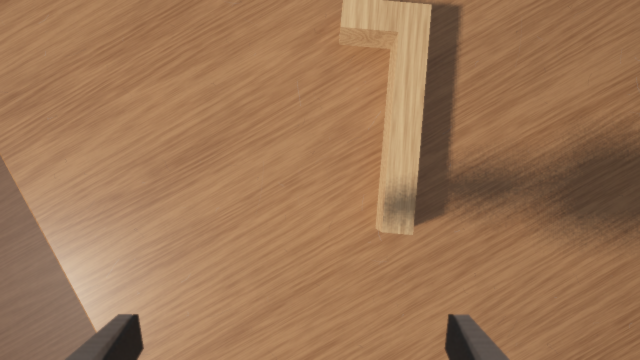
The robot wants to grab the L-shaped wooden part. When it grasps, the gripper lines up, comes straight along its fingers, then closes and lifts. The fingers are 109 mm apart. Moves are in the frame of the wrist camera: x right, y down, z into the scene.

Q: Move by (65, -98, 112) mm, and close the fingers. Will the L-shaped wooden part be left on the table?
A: Yes.
